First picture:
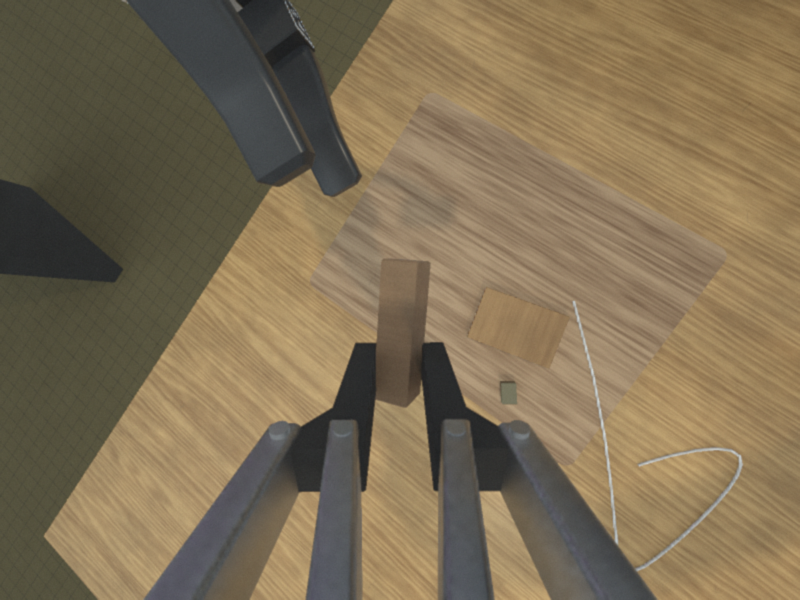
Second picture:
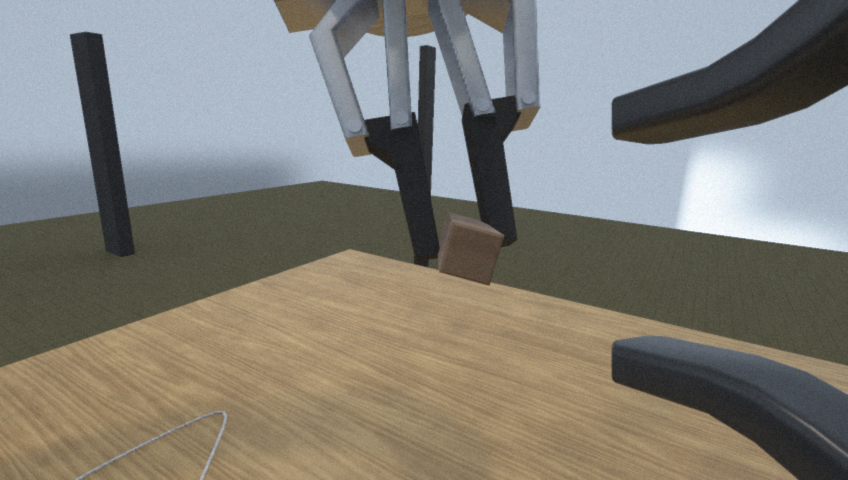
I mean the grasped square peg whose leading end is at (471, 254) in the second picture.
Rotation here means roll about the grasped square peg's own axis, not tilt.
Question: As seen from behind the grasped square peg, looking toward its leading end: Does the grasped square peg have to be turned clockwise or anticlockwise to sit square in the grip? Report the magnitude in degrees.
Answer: clockwise, 25°
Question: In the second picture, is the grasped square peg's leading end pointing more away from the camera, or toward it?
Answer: toward
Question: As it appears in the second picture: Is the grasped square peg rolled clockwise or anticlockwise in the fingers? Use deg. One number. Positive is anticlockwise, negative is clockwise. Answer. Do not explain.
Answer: -25
